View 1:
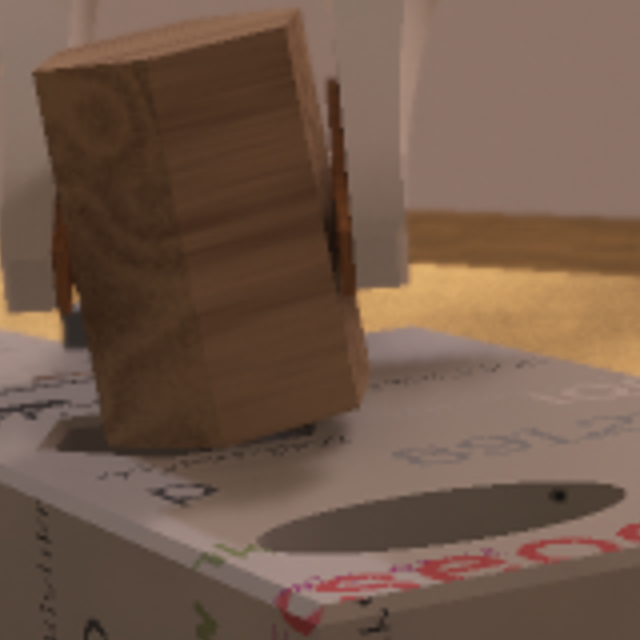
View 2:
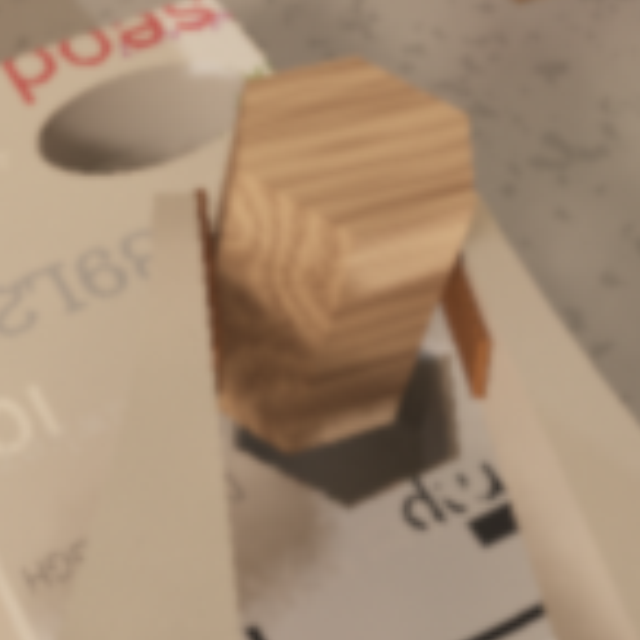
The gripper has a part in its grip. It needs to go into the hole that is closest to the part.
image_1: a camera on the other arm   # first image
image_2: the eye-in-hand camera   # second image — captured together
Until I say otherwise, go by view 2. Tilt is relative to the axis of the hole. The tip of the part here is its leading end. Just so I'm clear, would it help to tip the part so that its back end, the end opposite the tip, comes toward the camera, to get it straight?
Yes
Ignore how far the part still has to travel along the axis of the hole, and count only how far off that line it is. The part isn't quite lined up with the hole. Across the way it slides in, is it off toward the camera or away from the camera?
away
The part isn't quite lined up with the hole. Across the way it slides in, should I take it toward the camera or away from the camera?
toward
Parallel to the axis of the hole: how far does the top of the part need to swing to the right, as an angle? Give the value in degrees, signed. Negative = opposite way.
-6
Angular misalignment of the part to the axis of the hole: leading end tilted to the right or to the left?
left
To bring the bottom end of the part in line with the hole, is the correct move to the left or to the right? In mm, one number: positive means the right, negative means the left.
7
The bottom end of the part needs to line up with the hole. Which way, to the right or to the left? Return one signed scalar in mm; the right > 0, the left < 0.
7
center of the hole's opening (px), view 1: (182,426)
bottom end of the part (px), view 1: (241,408)
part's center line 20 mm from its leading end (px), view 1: (200,203)
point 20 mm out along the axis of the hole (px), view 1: (165,219)
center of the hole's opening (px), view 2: (343,396)
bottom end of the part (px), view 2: (291,359)
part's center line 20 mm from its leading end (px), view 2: (325,245)
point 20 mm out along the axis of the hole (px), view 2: (362,292)
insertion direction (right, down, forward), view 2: [0.00, 0.68, 0.74]
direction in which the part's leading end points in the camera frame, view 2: [-0.11, 0.72, 0.69]
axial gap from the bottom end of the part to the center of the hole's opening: 2 mm
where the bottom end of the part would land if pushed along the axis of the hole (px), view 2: (290,369)
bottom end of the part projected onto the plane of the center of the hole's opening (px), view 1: (243,430)
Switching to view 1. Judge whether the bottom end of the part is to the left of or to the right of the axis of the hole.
right
